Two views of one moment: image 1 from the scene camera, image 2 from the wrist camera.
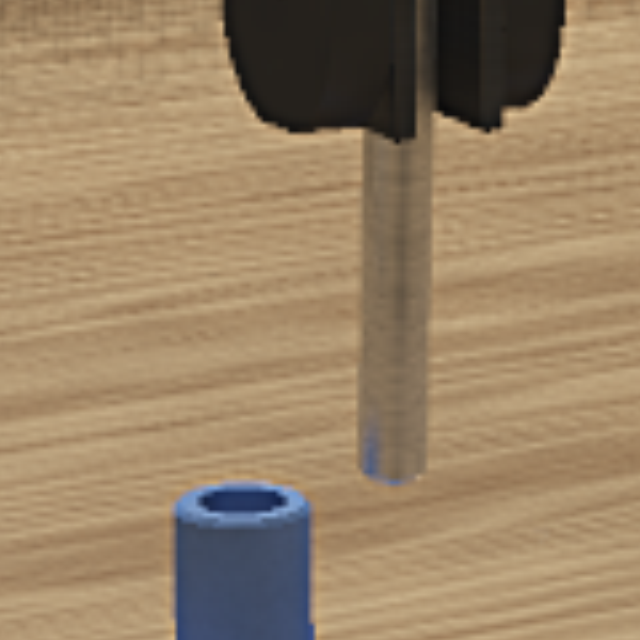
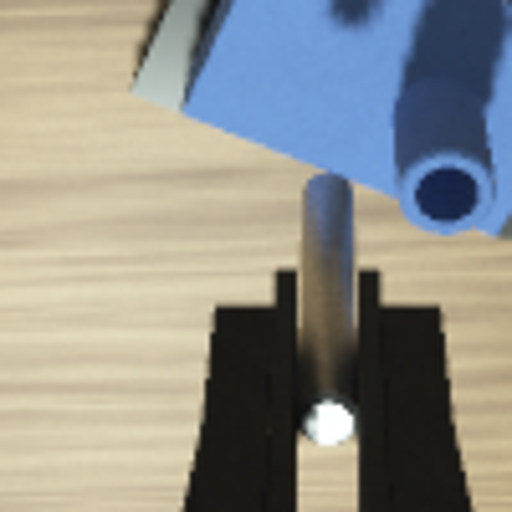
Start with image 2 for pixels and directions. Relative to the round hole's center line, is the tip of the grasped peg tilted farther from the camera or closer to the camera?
farther

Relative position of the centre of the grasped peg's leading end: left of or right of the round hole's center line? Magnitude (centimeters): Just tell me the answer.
left, 1.00 cm

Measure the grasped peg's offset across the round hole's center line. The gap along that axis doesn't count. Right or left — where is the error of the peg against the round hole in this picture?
Left

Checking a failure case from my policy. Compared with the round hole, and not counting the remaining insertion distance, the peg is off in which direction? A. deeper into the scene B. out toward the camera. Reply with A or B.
B

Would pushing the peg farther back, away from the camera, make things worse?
No
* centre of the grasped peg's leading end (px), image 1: (392, 475)
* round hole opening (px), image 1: (242, 501)
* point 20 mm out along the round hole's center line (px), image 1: (237, 179)
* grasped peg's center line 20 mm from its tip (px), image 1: (397, 162)
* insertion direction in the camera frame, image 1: [-0.04, 0.95, 0.31]
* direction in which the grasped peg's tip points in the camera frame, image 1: [-0.07, 0.93, 0.35]
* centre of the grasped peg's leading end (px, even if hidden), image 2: (327, 192)
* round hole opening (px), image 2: (447, 194)
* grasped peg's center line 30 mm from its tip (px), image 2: (327, 397)
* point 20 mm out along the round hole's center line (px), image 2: (463, 332)
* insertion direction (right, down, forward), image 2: [0.00, -0.44, 0.90]
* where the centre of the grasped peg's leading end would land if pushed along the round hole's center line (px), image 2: (327, 191)
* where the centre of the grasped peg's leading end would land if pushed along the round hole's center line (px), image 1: (392, 479)

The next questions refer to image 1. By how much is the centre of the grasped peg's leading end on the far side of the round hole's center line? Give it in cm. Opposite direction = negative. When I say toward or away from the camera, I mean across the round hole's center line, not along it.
0.42

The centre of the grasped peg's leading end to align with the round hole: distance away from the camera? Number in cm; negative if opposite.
-0.42
